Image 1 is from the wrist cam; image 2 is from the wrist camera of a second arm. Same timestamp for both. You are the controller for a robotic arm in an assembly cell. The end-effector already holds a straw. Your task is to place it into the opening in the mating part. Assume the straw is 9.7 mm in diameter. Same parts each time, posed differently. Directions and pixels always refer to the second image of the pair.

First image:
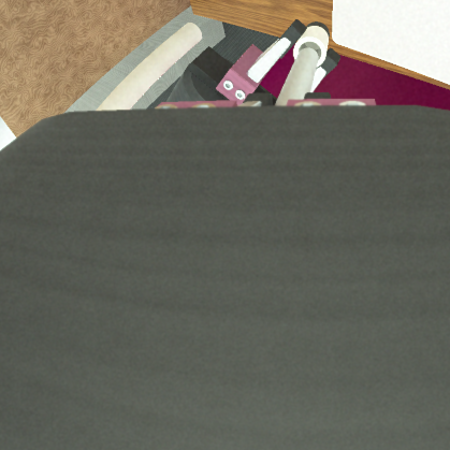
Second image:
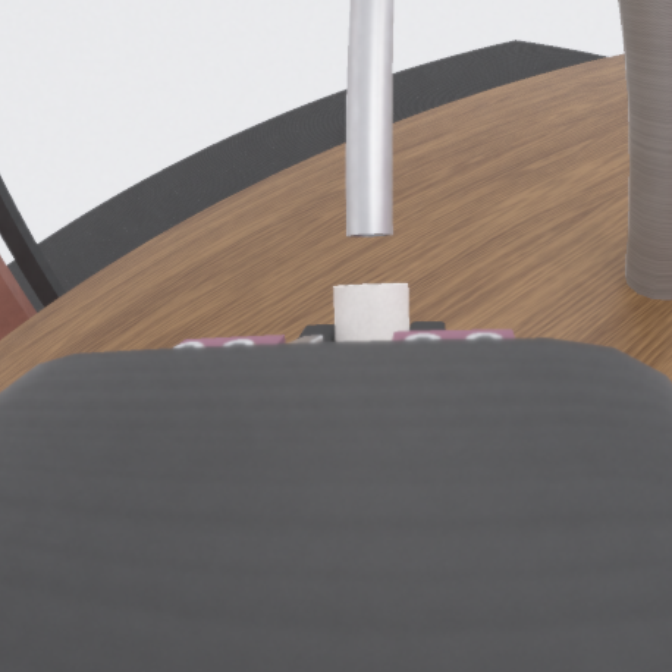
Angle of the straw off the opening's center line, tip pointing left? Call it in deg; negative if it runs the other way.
0

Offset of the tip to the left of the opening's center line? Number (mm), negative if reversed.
0.0

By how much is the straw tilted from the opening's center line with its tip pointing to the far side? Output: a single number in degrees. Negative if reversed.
0
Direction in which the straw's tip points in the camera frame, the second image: [0.01, 0.98, 0.21]

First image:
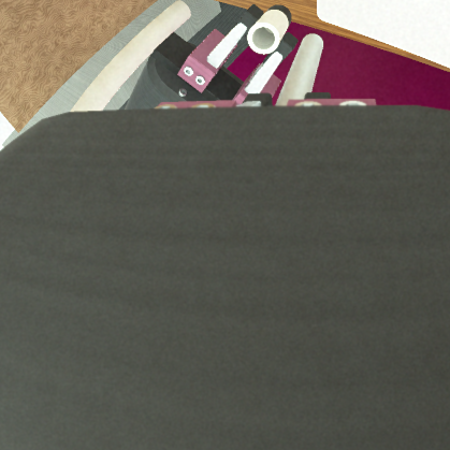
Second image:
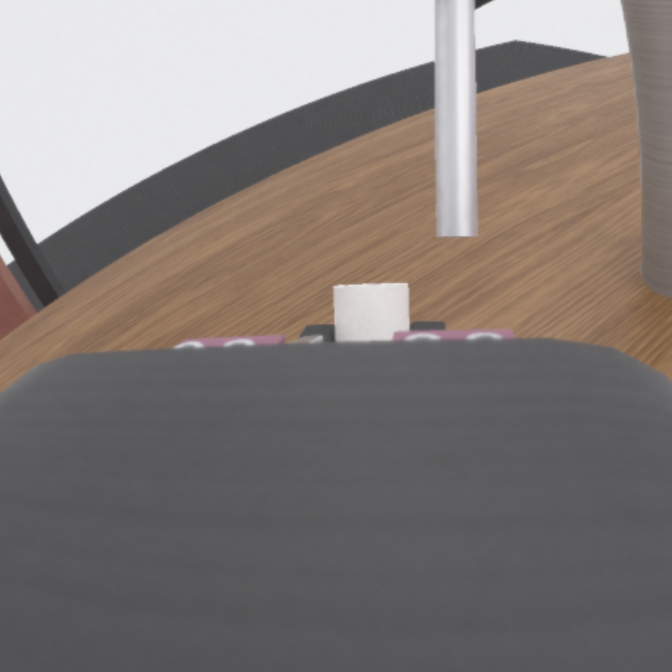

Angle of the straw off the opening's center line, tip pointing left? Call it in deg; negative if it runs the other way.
0

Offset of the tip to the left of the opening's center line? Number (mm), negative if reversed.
-19.2

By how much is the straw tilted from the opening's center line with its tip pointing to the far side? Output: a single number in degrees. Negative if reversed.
3
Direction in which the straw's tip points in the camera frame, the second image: [0.01, 0.97, 0.26]
